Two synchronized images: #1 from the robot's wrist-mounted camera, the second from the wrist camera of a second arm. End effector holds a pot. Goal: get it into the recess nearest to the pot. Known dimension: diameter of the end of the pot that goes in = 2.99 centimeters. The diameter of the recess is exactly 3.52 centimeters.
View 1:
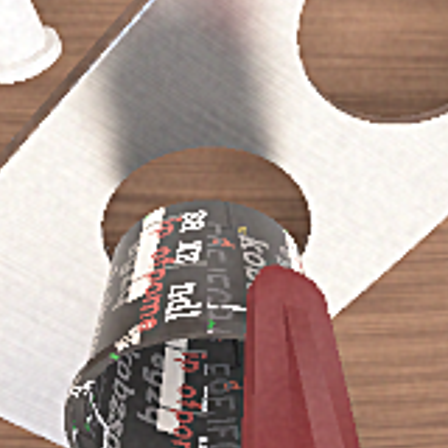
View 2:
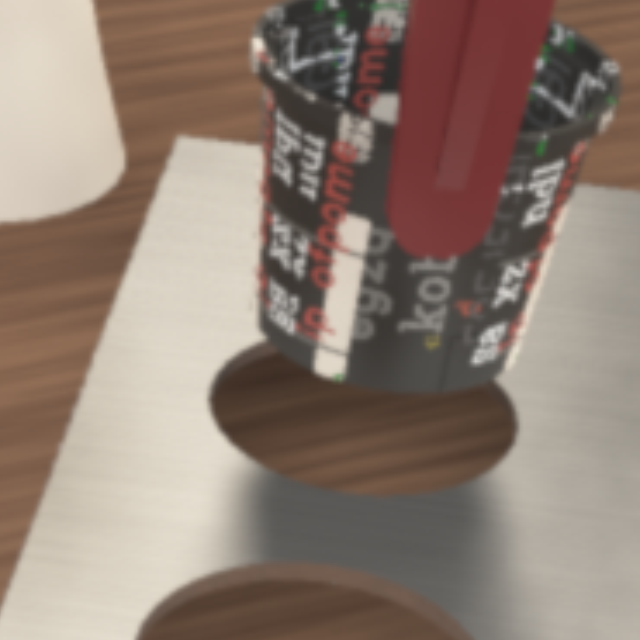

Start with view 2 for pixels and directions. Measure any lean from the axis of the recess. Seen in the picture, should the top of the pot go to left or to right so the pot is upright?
left

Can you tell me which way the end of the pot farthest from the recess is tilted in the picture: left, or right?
Right

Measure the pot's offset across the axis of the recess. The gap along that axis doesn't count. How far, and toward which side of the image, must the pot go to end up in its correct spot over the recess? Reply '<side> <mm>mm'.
left 1.3mm
